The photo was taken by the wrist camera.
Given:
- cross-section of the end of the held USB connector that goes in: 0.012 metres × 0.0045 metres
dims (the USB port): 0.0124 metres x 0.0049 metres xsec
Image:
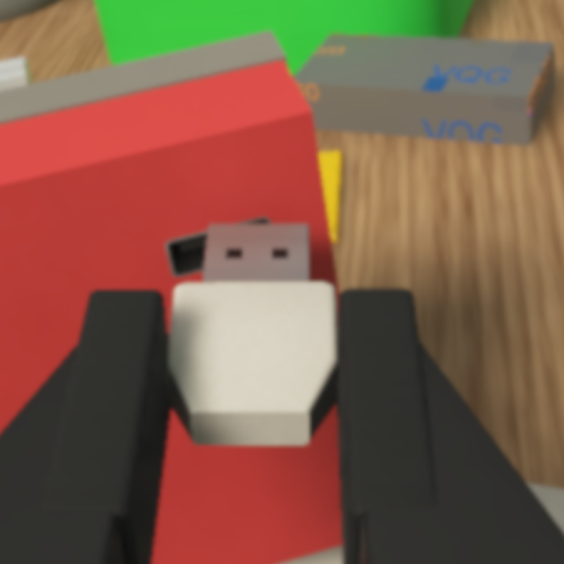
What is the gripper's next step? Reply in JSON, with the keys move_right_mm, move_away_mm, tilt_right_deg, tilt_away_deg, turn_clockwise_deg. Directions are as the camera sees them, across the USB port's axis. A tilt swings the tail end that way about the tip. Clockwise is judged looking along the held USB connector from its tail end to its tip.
{"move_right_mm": -4.8, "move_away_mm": 0.7, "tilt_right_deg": 14, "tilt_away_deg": -3, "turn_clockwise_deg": -7}

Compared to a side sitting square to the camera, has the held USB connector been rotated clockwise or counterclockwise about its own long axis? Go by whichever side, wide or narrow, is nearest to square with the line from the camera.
Counterclockwise
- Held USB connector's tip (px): (259, 237)
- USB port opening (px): (220, 247)
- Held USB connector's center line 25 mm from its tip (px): (251, 393)
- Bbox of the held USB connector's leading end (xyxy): [208, 222, 308, 251]
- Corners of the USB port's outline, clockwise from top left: (167, 243), (267, 218), (273, 250), (175, 275)
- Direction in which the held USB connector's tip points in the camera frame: [-0.01, -0.56, 0.83]
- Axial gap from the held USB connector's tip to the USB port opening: 1.7 mm
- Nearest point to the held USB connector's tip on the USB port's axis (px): (223, 254)
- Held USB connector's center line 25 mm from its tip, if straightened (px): (308, 368)
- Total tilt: 14.7°
